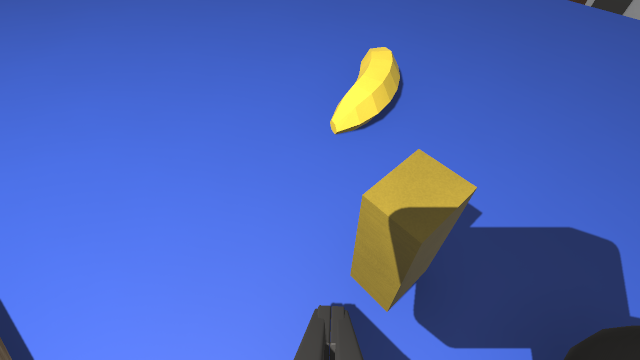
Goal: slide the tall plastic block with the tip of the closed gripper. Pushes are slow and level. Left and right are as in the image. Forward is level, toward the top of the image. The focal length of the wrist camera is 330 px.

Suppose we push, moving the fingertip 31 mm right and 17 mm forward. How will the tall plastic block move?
It slides, and turns counterclockwise by about 25° (seen from above).

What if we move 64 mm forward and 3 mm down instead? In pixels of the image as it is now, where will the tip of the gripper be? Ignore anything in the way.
[328, 214]

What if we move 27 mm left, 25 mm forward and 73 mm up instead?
[253, 197]

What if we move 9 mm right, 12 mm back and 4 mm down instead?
[351, 354]
